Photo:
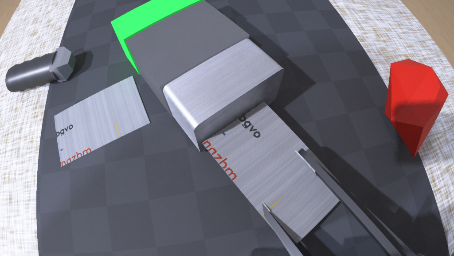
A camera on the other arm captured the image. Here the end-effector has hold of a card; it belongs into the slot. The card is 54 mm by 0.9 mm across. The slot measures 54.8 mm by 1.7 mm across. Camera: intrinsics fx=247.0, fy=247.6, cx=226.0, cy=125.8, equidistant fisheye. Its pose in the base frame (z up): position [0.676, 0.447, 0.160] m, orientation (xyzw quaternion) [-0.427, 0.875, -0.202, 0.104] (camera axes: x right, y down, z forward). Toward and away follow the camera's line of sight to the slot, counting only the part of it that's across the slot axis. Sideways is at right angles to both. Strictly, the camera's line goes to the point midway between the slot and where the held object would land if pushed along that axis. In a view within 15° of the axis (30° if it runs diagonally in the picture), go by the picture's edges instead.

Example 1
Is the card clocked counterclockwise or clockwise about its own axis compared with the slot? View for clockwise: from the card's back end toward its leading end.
clockwise

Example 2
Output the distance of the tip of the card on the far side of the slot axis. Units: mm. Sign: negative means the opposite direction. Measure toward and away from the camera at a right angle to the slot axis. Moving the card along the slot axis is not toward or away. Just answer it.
-4.4

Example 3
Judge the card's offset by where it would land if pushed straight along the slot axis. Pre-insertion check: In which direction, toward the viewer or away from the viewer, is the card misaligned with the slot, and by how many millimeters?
Toward the viewer, 4.4 mm

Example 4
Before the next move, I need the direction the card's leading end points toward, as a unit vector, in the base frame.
[1.00, 0.00, 0.00]

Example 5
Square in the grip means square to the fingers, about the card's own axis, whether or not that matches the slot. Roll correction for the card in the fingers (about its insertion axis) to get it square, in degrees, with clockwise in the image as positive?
-25°

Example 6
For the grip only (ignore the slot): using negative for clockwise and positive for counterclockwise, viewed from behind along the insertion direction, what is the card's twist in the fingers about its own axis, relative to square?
-25°

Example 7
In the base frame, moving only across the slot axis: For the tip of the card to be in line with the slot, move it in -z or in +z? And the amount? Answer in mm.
-z, 0.8 mm

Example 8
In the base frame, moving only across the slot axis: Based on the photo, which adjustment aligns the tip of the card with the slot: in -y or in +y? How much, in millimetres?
-y, 10.4 mm

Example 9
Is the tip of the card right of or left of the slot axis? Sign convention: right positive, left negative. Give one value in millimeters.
-9.5

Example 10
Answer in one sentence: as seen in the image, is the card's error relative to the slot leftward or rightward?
Its error is leftward.

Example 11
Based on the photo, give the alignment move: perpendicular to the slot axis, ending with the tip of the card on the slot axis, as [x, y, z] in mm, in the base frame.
[0.0, -10.4, -0.8]

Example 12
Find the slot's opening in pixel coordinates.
(245, 112)

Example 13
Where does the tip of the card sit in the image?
(234, 121)

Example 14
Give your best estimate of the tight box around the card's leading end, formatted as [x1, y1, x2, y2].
[203, 102, 262, 142]

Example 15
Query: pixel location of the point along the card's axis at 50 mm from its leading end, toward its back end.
(284, 177)

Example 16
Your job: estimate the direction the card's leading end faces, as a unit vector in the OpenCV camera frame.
[-0.61, -0.70, 0.35]

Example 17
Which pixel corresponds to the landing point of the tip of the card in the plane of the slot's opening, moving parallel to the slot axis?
(233, 119)

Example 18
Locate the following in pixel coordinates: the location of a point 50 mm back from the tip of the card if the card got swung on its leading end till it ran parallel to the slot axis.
(284, 177)
